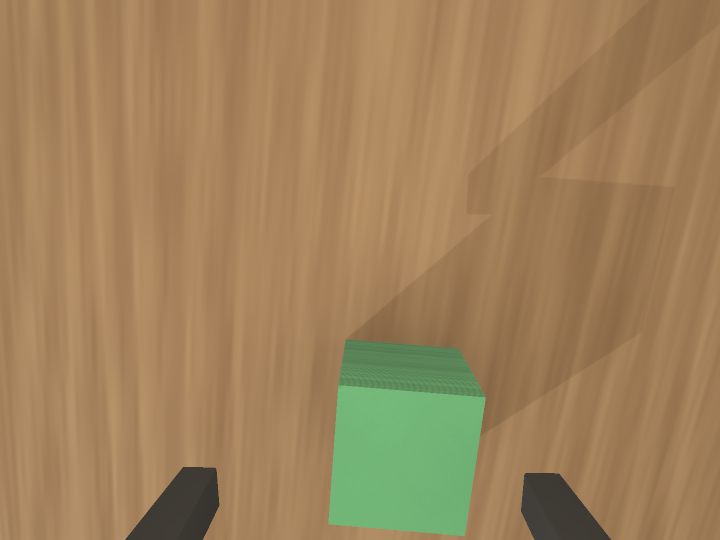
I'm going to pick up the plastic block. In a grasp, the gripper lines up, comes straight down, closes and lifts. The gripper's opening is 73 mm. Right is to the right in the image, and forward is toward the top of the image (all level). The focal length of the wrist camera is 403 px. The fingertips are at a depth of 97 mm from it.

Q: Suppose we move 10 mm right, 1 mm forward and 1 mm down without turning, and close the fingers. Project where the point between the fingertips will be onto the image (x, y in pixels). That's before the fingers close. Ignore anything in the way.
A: (408, 483)

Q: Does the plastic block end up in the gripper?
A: No
